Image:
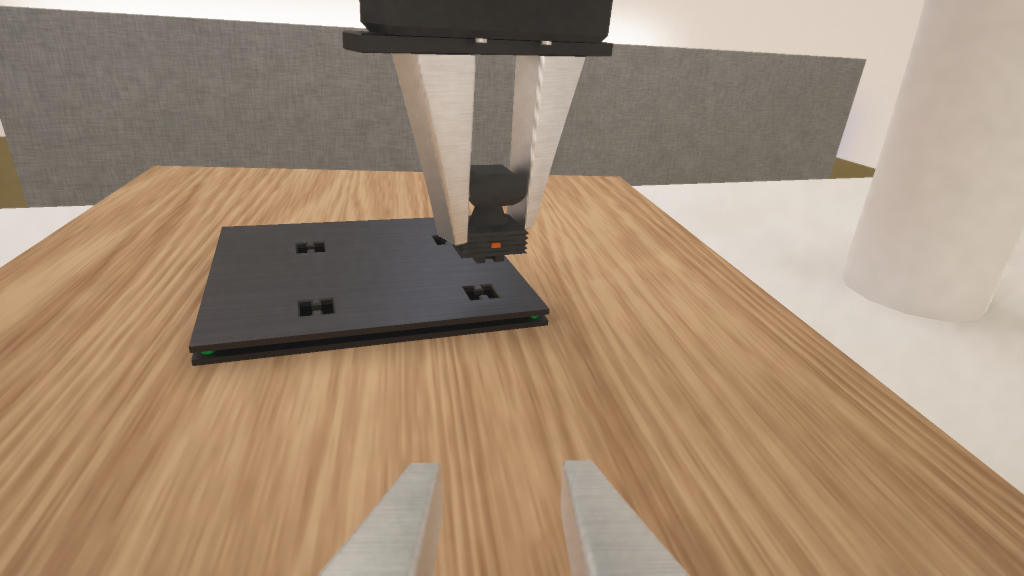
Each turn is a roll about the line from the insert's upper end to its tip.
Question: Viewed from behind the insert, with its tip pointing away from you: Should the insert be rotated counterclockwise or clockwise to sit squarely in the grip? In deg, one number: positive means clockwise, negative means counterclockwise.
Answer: -21
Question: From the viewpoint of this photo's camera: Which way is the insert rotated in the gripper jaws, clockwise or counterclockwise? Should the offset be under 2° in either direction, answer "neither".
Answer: Clockwise
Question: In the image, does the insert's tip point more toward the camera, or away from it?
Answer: Away
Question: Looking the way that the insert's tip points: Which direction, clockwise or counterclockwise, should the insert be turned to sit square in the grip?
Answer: Counterclockwise
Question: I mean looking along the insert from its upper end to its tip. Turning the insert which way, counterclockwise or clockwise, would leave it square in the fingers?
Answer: Counterclockwise
